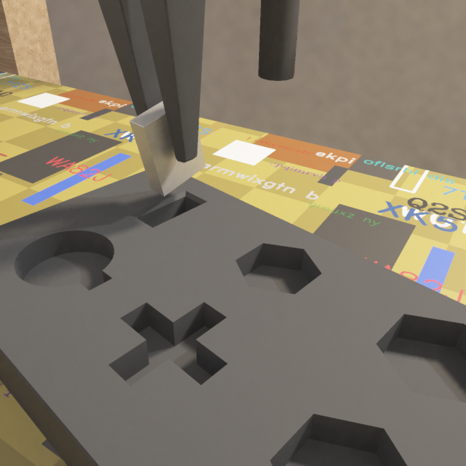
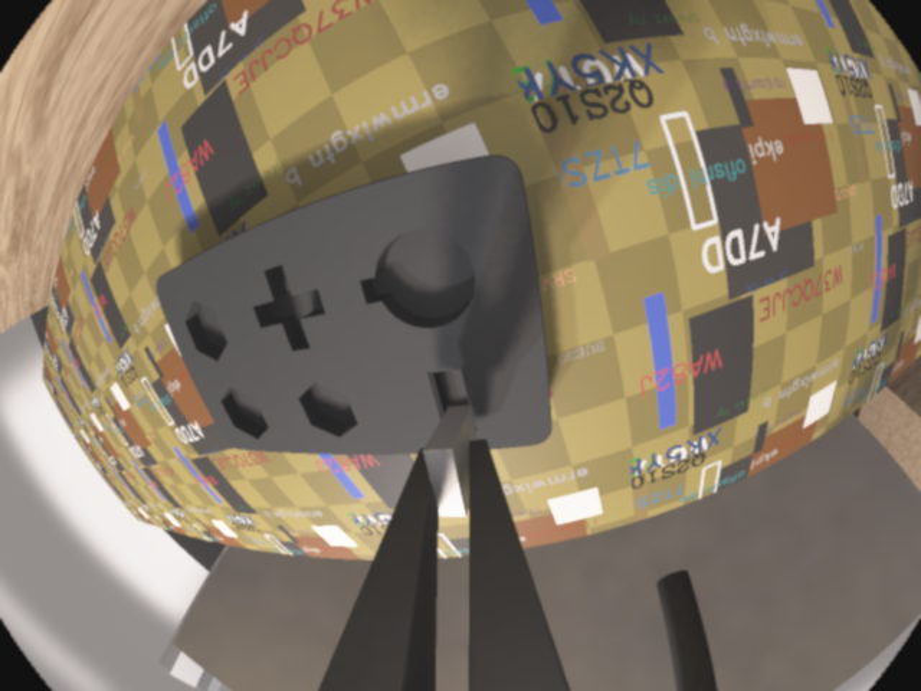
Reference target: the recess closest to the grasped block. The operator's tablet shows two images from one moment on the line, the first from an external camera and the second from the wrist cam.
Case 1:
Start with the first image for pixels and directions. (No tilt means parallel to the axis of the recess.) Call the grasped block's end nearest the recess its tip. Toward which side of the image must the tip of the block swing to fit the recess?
Left

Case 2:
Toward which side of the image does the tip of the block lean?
Right

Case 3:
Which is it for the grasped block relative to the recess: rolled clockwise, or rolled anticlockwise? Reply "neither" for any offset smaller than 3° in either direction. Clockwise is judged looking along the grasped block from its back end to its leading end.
neither

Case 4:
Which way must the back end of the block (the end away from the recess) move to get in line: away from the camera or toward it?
Away from the camera

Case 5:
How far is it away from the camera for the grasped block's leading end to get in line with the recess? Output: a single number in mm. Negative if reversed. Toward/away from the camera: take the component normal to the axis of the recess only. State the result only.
-11
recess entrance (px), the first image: (170, 208)
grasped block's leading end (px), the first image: (179, 177)
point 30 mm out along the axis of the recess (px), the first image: (166, 154)
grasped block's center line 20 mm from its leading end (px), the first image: (170, 146)
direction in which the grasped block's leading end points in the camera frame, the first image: [0.13, 0.71, 0.69]
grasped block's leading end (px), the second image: (465, 435)
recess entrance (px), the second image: (453, 402)
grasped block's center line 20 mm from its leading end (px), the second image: (456, 456)
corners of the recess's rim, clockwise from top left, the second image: (431, 374), (460, 371), (473, 427), (447, 429)
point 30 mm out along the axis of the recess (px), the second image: (443, 444)
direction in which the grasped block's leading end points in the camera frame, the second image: [0.19, -0.21, 0.96]
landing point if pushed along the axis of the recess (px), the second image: (467, 419)
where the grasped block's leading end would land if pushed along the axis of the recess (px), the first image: (180, 197)
